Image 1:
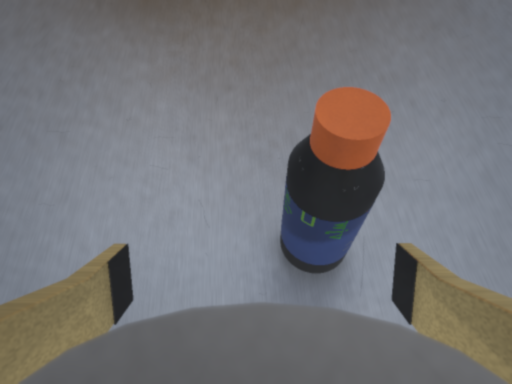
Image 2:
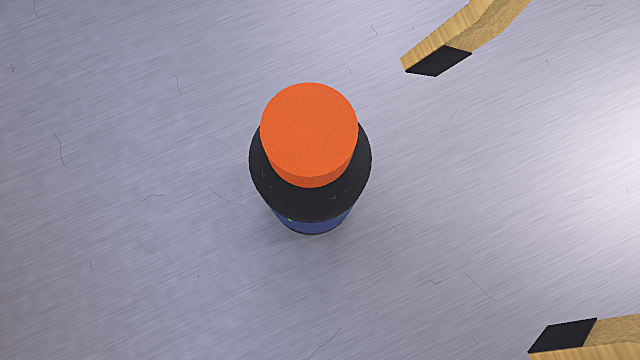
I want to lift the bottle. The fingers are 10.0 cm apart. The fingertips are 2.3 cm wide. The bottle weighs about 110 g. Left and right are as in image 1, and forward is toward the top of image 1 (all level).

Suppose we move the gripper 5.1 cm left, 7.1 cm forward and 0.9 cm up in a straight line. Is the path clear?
No.
